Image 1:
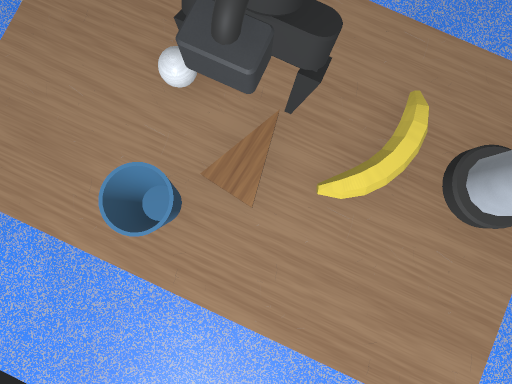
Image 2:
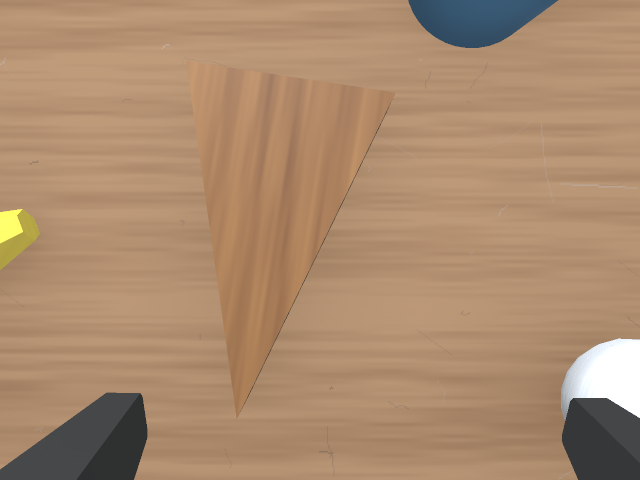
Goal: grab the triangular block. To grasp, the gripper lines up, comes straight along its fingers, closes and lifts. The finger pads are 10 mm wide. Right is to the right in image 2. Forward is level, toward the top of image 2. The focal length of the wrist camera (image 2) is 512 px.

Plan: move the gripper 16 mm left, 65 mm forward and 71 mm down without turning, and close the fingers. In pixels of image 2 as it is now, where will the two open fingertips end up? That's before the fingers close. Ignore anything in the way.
[171, 153] and [410, 156]

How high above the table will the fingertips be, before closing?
6 mm

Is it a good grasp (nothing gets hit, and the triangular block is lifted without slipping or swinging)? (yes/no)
yes
